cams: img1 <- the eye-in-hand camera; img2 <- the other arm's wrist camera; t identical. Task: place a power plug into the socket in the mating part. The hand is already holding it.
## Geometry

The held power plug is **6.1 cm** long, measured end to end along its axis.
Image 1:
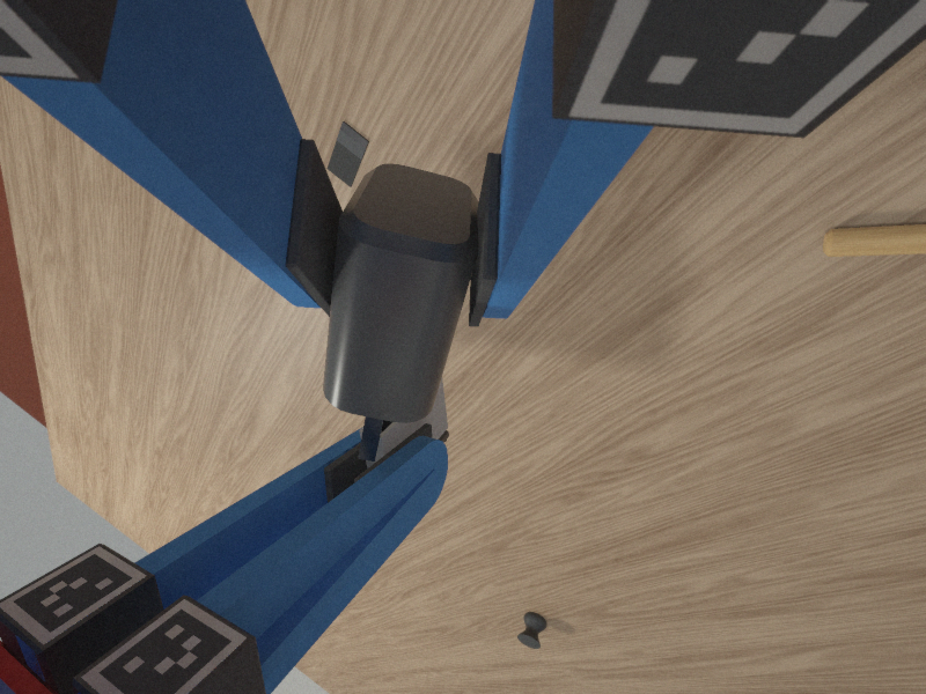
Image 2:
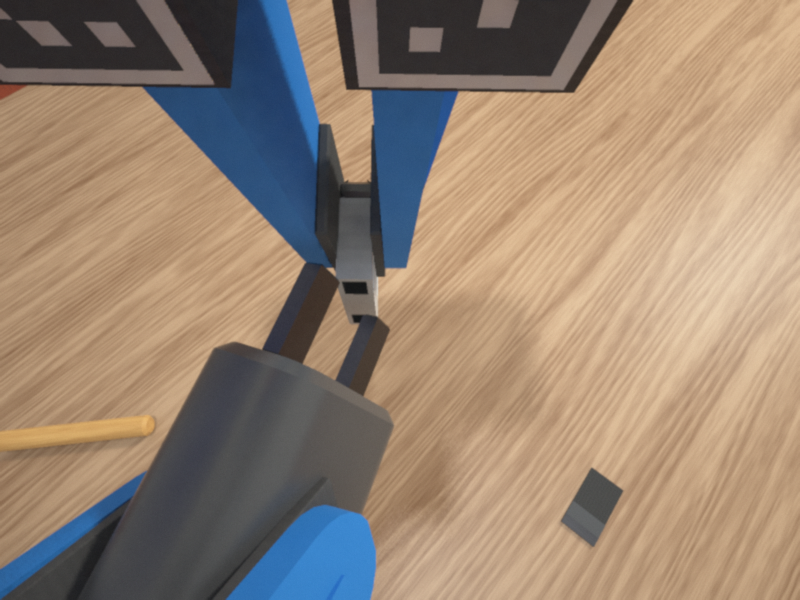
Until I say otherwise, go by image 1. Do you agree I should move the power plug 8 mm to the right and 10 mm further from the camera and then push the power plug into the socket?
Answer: Not yet. Tilt the power plug's tail end 15.5° to the left and 14.0° further from the camera, pivoting on its tip. Twist it 27.0° clockwise, as seen from its tail end. Then make that move, and slide it straight in.

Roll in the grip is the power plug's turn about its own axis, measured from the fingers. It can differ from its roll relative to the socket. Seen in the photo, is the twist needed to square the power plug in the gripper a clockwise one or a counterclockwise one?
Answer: It's a counterclockwise twist.

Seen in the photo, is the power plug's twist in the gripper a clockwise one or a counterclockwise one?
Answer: It's a clockwise twist.
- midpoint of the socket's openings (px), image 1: (403, 402)
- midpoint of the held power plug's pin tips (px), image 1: (376, 418)
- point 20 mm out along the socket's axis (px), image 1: (393, 339)
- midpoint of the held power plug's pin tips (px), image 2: (353, 297)
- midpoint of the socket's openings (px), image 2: (359, 305)
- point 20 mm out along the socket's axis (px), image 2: (356, 391)
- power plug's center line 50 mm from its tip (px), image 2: (236, 561)
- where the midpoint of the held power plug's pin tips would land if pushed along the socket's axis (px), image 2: (354, 285)
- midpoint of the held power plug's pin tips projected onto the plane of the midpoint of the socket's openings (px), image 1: (377, 427)
